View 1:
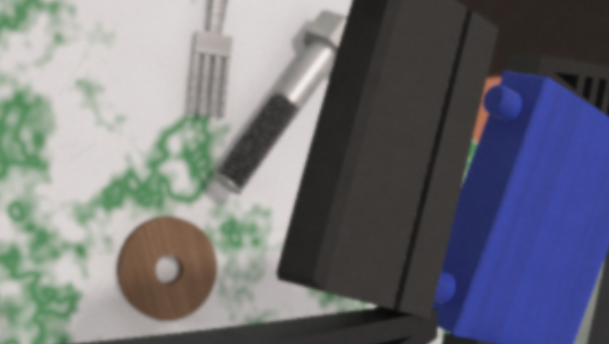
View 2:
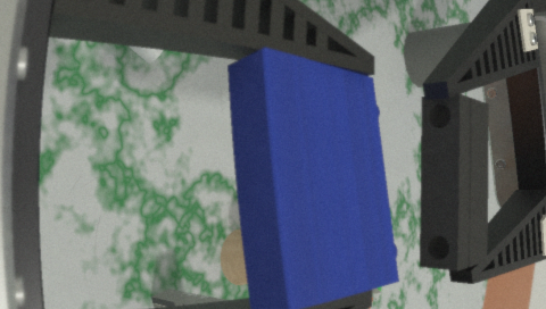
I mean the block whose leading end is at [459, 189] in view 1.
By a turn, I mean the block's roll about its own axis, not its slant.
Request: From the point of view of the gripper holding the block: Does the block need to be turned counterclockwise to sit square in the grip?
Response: No
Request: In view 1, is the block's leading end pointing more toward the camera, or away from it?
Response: Toward
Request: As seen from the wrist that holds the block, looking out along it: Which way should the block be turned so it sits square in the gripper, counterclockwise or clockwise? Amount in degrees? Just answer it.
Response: Clockwise, 9.5 degrees
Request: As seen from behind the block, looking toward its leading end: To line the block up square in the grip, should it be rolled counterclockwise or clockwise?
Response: Clockwise
